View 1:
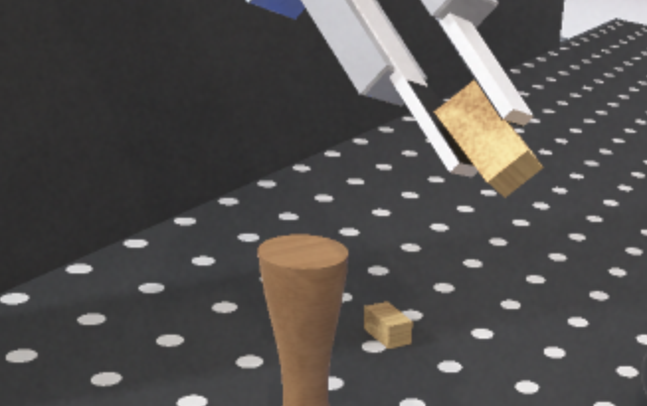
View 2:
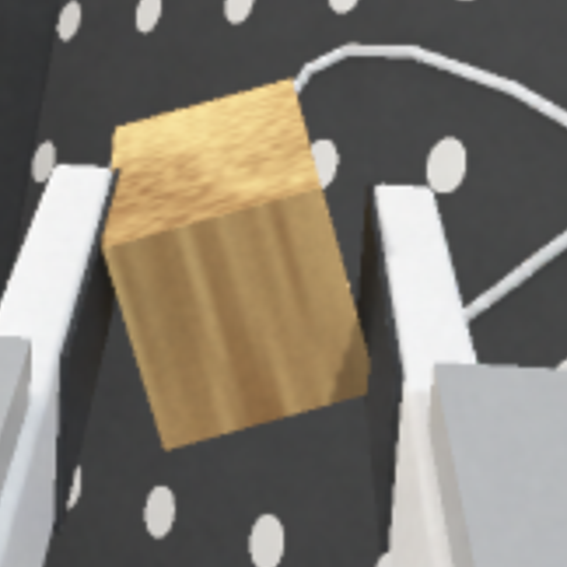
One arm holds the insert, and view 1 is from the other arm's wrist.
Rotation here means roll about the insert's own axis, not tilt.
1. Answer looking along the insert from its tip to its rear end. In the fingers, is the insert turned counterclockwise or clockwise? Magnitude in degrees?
Clockwise, 19 deg
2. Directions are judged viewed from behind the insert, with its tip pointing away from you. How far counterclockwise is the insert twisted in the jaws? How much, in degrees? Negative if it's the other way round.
+19
